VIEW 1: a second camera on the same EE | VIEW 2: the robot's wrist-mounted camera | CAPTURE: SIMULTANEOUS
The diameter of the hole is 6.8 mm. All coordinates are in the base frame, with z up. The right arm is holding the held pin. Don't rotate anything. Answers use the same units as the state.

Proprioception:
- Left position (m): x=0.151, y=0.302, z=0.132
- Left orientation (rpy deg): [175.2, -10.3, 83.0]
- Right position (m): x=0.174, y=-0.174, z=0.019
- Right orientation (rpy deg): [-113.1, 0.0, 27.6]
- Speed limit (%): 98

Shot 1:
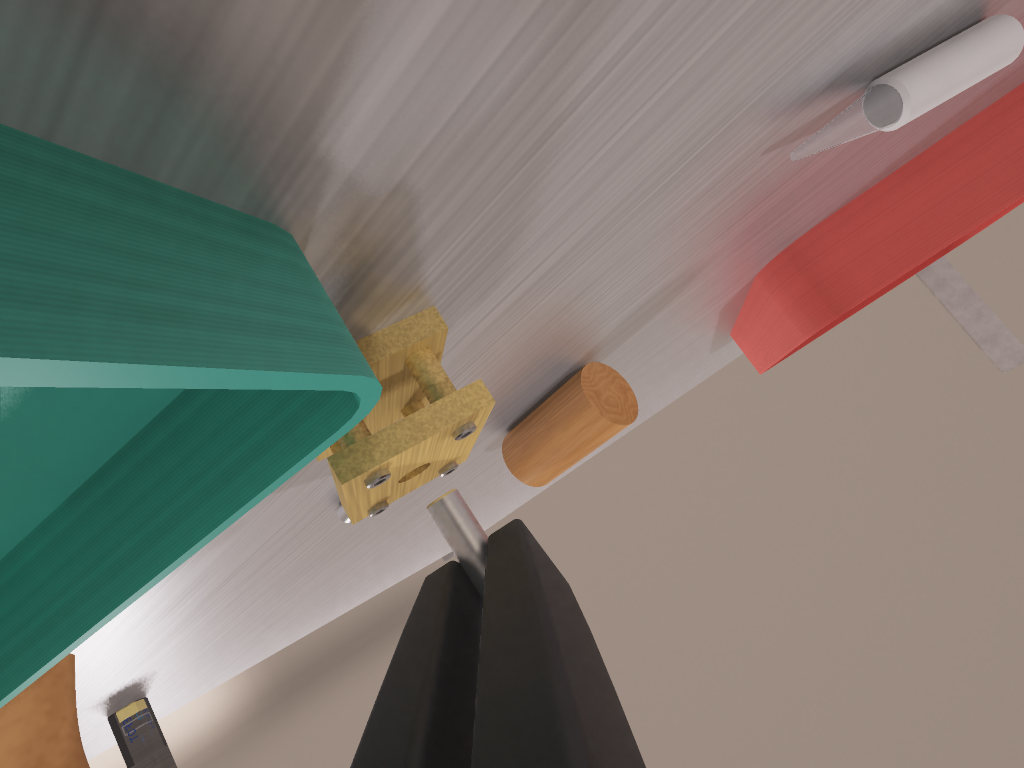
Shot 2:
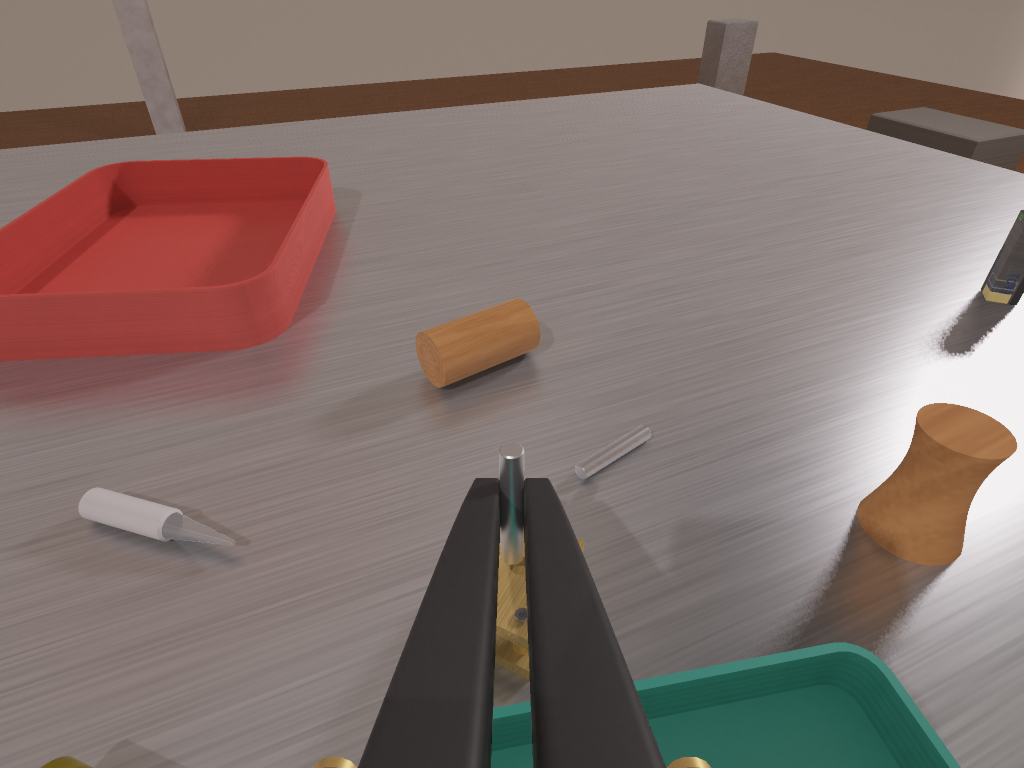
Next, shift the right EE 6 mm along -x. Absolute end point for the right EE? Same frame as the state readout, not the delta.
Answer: x=0.168, y=-0.174, z=0.019

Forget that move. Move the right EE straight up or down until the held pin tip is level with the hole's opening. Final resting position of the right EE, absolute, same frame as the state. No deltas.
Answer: x=0.174, y=-0.174, z=0.012
